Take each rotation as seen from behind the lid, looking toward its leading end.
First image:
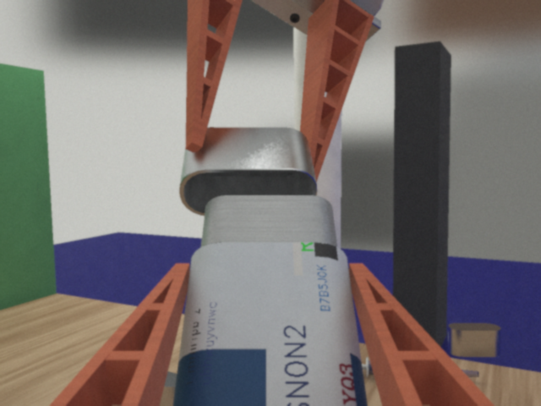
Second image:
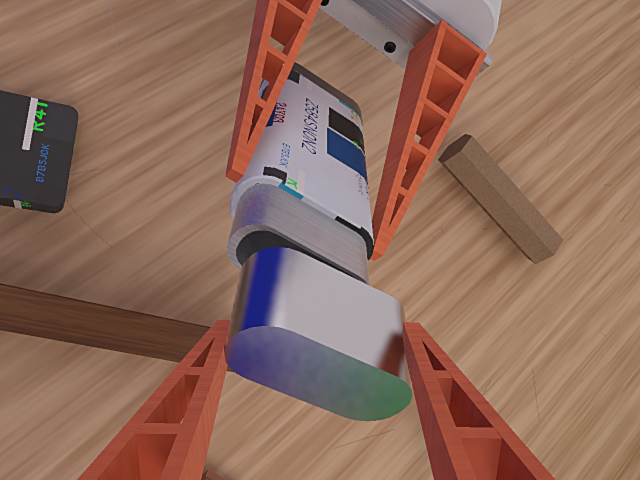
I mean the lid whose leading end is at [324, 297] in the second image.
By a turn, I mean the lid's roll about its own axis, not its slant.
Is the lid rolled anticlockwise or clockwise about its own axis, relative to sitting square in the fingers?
clockwise
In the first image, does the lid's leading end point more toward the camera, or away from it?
toward
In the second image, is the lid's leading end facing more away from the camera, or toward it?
away
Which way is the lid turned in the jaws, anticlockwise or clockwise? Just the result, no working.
clockwise
